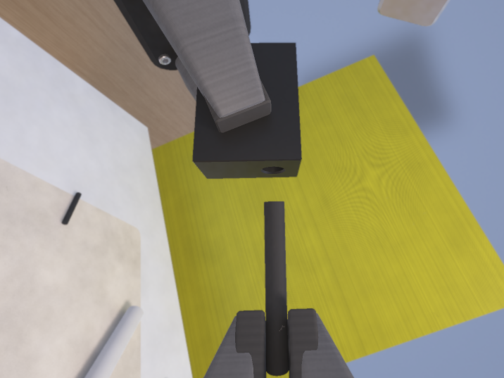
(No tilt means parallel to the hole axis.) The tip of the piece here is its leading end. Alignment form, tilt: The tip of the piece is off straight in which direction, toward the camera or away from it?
The tip is off straight by 8.0° toward the camera.

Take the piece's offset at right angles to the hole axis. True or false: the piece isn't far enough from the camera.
False

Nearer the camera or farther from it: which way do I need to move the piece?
Nearer the camera.

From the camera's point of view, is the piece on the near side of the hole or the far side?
The far side.
